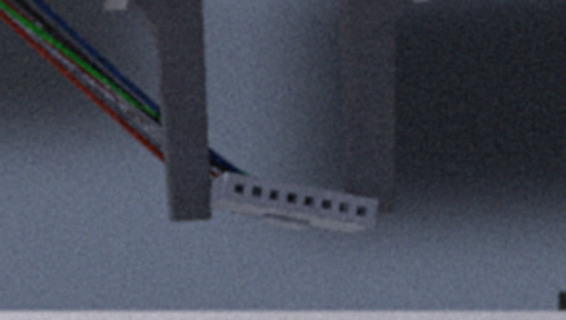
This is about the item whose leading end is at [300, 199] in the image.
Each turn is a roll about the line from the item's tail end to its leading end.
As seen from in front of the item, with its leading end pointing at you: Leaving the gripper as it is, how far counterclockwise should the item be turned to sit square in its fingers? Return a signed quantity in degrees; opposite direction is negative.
12

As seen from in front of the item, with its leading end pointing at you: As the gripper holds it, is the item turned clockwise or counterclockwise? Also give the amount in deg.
clockwise, 12°
